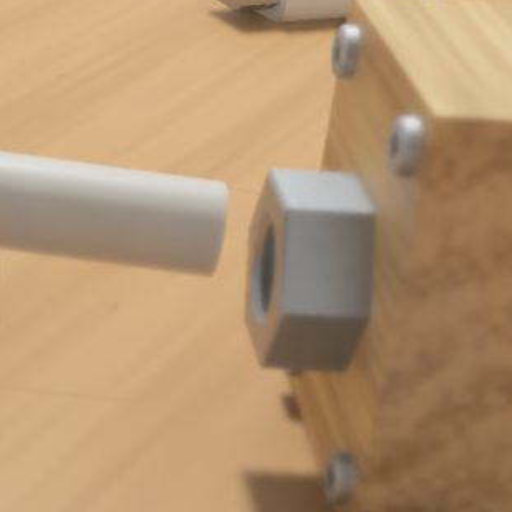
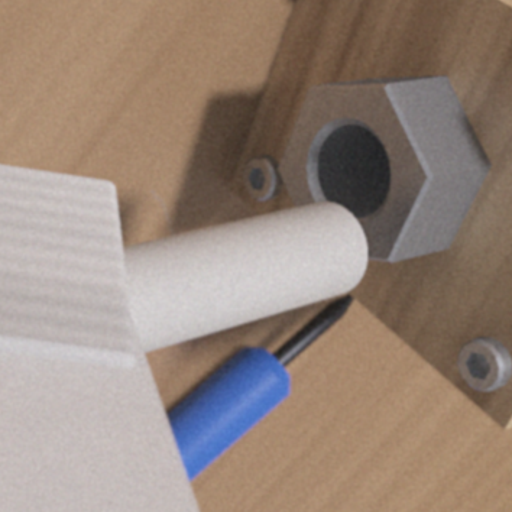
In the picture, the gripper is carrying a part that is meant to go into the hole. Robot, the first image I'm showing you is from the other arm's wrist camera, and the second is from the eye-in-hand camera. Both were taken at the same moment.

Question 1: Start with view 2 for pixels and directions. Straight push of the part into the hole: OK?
No. Tilt the part's tail end 4° further from the camera, pivoting on its tip. Shift the part 7.7 mm toward the top of the picture and 1.4 mm further from the camera. Then slide it straight in.
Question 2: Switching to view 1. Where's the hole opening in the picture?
(263, 267)
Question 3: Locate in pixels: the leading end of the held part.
(216, 230)
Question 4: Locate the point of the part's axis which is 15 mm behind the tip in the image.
(79, 211)
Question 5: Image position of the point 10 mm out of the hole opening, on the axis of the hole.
(174, 262)
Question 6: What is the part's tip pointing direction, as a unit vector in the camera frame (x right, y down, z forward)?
[0.99, 0.13, 0.06]
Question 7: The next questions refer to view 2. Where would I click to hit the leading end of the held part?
(328, 248)
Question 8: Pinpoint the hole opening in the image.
(347, 172)
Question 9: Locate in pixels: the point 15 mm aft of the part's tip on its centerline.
(231, 273)
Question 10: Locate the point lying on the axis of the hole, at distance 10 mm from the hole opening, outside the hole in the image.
(282, 184)
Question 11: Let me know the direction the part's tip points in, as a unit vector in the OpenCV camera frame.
[0.81, -0.19, 0.56]
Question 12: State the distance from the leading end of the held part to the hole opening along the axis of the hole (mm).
6.8
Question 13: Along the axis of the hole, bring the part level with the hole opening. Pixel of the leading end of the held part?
(370, 238)
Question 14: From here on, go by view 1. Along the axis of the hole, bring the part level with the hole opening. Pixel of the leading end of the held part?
(278, 233)
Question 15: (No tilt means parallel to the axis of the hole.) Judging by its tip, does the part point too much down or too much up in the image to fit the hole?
down
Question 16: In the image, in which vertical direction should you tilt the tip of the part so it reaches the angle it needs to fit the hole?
Up
